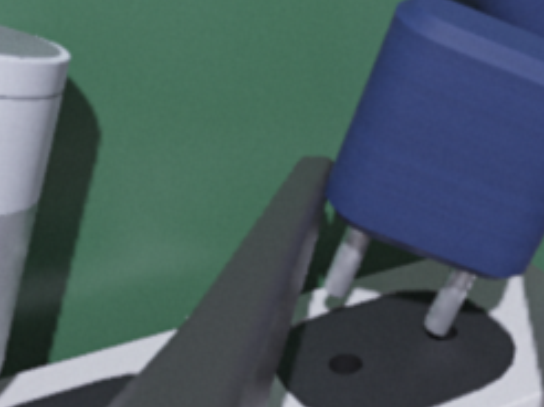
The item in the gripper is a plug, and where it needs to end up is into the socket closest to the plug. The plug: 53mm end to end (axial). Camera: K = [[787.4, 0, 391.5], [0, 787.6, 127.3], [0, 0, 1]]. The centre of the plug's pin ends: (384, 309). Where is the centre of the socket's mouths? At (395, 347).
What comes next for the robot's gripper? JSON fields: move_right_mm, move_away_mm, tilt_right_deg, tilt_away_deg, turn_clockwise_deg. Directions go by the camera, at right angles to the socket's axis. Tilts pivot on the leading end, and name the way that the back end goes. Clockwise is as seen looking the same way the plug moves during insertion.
{"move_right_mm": 1.8, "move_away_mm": -5.0, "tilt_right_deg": -21, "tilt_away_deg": 3, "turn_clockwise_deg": -33}
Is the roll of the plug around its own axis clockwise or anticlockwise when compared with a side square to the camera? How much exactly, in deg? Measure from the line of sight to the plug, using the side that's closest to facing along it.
anticlockwise, 10 degrees
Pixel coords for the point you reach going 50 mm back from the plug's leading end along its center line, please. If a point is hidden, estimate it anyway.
(502, 54)
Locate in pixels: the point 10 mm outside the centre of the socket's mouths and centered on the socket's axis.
(395, 296)
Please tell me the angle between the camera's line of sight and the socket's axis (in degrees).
55 degrees
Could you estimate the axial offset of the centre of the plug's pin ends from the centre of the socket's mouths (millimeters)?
4.2 mm
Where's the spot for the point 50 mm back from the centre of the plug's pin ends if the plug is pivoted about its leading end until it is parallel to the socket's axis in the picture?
(384, 28)
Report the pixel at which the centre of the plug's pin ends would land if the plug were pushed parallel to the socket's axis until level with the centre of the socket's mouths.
(384, 330)
